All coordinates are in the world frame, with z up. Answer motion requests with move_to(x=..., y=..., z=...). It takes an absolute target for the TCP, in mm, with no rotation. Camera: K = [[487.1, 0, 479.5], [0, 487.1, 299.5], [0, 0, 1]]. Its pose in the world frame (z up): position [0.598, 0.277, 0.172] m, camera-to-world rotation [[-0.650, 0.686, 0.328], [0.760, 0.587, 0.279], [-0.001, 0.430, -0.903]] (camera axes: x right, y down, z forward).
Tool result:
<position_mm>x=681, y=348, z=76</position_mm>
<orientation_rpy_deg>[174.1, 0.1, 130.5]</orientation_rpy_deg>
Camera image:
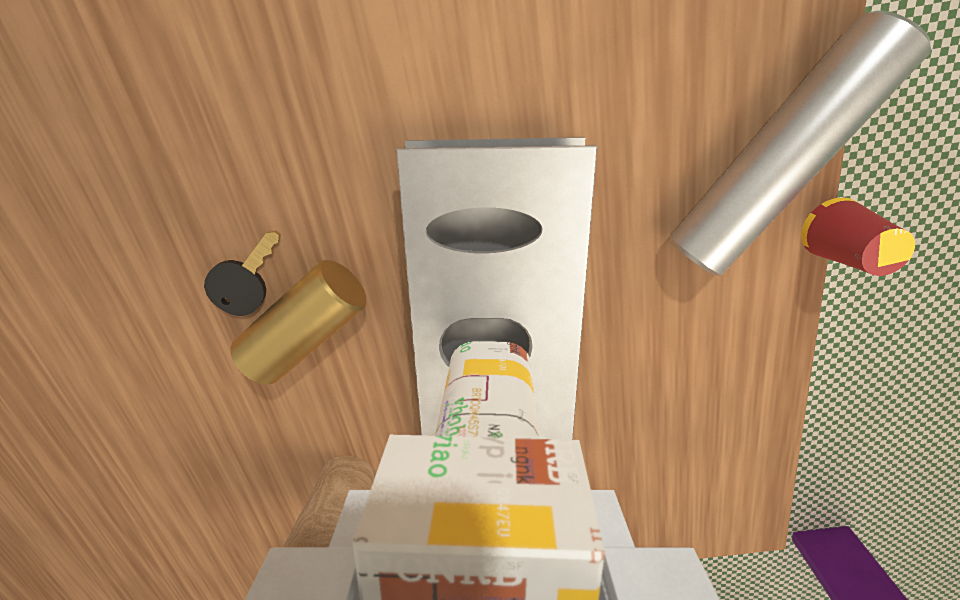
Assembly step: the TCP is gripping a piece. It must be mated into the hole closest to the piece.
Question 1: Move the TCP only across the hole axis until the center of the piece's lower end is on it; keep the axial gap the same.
move_to(x=680, y=344, z=76)

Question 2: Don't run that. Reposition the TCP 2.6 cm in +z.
move_to(x=681, y=348, z=102)
